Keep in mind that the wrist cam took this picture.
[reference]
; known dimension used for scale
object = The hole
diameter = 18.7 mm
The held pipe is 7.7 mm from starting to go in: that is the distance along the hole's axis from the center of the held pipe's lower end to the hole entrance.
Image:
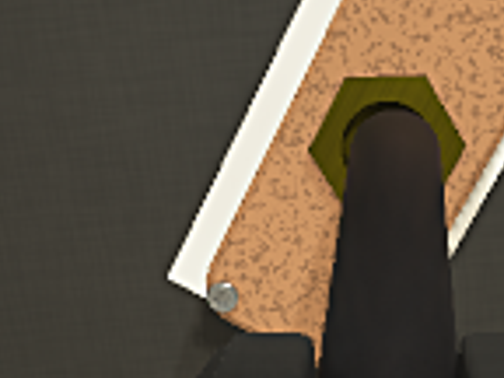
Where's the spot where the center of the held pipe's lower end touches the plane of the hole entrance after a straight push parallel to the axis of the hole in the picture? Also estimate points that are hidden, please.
x=395, y=148

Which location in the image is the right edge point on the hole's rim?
x=433, y=148

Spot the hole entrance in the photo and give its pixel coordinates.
x=387, y=148

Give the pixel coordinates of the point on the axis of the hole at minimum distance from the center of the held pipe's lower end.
x=386, y=154

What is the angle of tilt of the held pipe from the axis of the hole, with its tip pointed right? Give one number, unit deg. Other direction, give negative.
0.7

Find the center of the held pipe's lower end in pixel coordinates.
x=395, y=155

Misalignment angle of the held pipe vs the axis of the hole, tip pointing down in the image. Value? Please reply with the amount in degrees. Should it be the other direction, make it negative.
-8.9

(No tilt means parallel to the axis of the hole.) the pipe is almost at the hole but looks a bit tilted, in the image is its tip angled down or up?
its tip is angled up.

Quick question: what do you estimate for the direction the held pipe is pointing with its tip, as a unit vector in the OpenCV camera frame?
[0.02, -0.50, 0.86]
